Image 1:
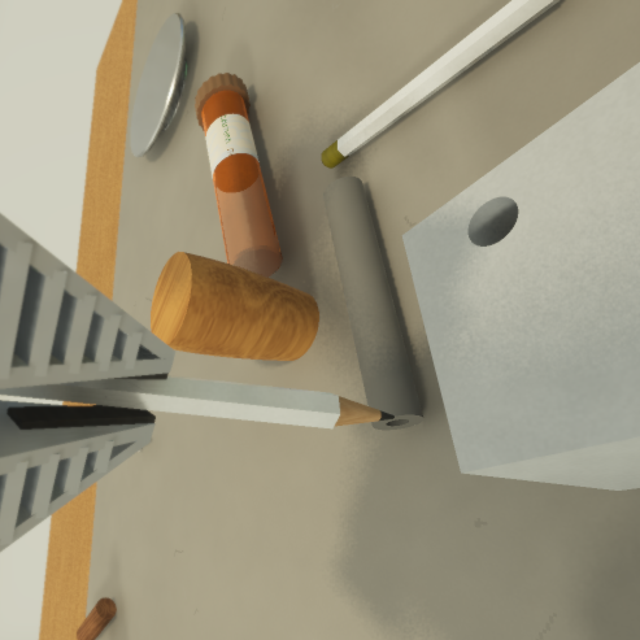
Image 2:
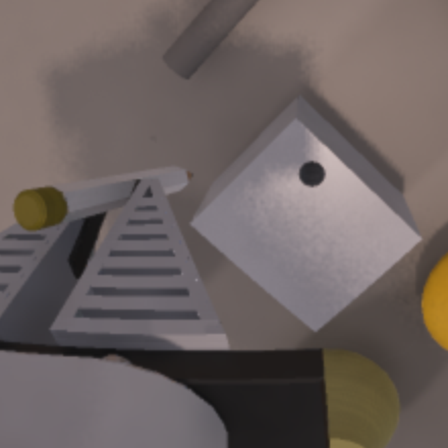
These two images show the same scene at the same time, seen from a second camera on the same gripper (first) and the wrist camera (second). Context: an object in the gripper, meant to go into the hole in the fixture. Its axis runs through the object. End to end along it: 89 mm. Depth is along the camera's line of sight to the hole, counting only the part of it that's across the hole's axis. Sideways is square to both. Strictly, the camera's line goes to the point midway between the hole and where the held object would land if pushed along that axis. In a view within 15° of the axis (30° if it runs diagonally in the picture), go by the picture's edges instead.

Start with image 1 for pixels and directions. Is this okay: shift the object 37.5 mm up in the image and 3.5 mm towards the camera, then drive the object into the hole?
Not yet. Tilt the object's rear end 6.1° up in the image and 13.0° towards the camera, pivoting on its leading end. Then make that move, and guide it straight in.
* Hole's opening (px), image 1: (492, 221)
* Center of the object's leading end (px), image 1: (393, 417)
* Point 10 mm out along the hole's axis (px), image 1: (449, 206)
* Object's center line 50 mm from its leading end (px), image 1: (141, 390)
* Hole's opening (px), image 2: (312, 174)
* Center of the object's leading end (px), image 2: (191, 174)
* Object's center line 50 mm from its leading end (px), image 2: (121, 190)
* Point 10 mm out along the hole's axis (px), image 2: (311, 184)
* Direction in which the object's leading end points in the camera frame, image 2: [0.15, 0.02, 0.99]
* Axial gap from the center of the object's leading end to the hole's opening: 0.2 mm
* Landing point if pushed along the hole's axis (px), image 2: (192, 174)
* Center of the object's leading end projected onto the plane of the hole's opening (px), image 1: (394, 417)
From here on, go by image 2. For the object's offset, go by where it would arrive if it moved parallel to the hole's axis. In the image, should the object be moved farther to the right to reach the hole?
Yes
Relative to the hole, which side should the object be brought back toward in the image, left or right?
Right
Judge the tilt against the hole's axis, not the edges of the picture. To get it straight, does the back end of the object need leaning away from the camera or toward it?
Away from the camera
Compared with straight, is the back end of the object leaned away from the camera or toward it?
Toward the camera
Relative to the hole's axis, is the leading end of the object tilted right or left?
Right
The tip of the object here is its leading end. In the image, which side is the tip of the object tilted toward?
Right
